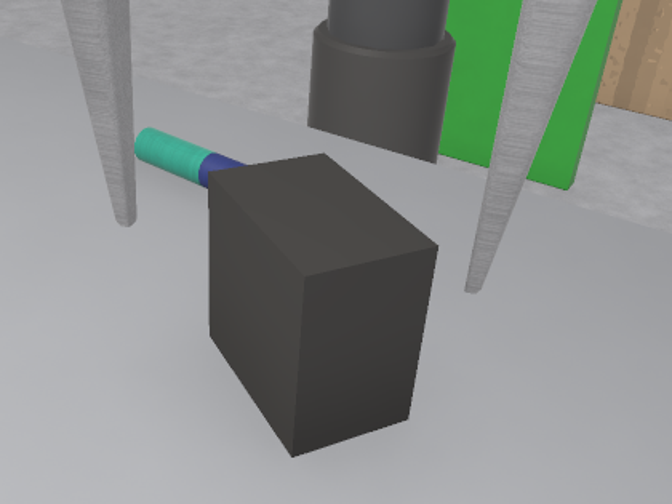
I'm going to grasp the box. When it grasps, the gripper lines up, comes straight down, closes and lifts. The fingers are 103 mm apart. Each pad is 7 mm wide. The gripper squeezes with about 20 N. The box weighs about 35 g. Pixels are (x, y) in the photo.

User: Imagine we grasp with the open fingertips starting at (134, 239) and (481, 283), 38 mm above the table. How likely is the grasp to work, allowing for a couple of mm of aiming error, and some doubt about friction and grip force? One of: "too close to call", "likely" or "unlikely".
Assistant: likely
